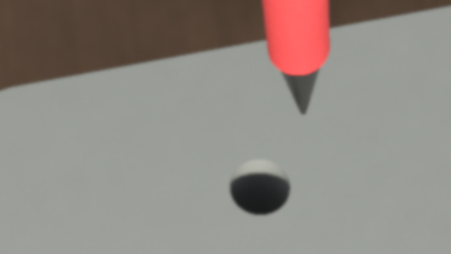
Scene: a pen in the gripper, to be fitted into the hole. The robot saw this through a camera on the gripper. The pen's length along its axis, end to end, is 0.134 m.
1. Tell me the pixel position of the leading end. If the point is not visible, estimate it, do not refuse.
(303, 112)
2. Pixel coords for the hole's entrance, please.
(259, 187)
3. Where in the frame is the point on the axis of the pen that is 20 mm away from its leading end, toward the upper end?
(297, 34)
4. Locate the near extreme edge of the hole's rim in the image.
(255, 215)
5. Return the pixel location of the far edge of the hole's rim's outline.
(264, 160)
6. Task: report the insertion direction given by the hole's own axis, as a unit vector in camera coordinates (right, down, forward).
[0.03, 0.36, 0.93]
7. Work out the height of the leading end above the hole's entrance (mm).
18.3 mm
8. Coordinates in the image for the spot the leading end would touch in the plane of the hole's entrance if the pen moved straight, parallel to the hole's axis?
(292, 172)
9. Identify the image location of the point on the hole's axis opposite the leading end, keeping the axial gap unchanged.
(267, 127)
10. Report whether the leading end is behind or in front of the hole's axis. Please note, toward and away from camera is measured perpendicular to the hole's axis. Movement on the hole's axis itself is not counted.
behind
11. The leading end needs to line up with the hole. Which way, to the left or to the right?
left
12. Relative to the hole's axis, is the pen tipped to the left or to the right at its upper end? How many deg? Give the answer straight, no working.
left, 6°
